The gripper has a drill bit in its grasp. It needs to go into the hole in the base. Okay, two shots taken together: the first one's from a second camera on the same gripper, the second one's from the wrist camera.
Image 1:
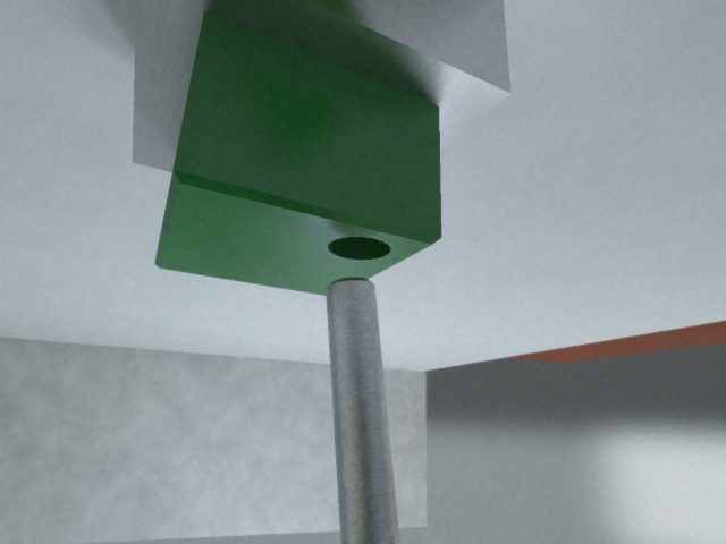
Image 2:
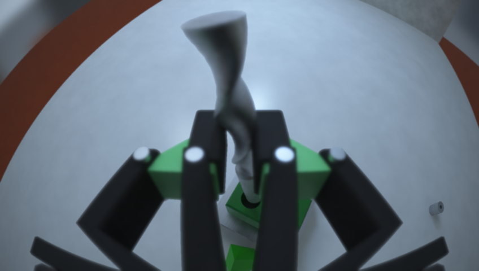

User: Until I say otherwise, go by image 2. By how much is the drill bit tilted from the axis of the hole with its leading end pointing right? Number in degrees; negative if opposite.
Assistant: 7.0
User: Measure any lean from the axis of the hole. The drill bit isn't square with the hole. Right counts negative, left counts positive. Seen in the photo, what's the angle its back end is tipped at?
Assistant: 7.0°
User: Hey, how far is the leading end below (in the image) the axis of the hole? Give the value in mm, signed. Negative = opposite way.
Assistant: -0.5
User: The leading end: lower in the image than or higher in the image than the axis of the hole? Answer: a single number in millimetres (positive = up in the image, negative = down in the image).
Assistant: 0.5
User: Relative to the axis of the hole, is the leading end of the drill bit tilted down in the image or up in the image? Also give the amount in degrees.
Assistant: 0.1 degrees up
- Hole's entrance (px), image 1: (359, 249)
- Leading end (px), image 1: (350, 283)
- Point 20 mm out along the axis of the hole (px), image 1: (355, 327)
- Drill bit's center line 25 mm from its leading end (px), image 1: (358, 386)
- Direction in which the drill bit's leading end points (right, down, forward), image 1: [-0.08, -0.94, 0.32]
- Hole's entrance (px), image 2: (251, 198)
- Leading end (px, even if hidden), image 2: (254, 195)
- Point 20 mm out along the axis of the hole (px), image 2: (252, 192)
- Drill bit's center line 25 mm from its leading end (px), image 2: (252, 186)
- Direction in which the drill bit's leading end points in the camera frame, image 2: [0.12, 0.50, 0.86]
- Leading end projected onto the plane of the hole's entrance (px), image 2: (253, 198)
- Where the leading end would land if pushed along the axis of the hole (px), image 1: (351, 249)
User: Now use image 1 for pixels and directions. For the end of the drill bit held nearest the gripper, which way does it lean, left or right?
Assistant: right
